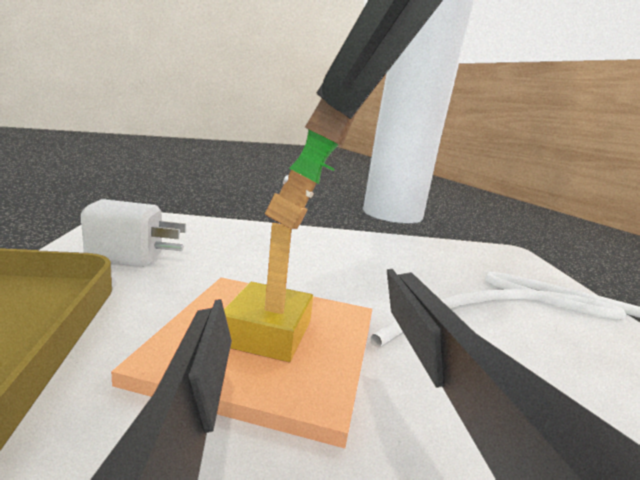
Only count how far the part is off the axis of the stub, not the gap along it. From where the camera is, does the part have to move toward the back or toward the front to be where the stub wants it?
back
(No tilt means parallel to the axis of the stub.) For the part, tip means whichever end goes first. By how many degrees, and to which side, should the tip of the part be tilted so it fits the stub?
21° to the right
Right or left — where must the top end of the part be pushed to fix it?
It must be pushed to the left.
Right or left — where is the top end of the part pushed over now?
It is pushed over to the right.
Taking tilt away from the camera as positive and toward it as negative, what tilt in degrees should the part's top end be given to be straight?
-7°
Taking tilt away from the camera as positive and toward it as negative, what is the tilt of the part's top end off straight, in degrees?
+7°
